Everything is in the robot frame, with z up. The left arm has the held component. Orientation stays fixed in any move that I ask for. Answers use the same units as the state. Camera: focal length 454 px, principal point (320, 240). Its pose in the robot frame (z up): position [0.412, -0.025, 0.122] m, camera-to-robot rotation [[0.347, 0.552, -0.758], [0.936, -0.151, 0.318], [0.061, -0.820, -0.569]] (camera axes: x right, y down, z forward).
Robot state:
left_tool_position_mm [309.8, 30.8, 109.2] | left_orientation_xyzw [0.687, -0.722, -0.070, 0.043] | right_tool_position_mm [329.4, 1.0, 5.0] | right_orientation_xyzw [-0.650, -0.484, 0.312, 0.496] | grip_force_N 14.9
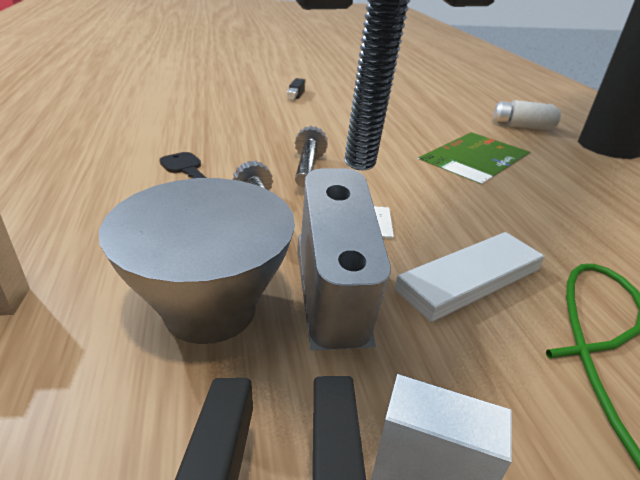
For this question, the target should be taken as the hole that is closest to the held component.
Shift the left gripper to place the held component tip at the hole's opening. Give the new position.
[305.3, 34.9, 67.4]

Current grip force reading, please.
14.9 N

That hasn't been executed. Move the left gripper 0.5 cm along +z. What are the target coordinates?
[309.8, 30.8, 114.2]
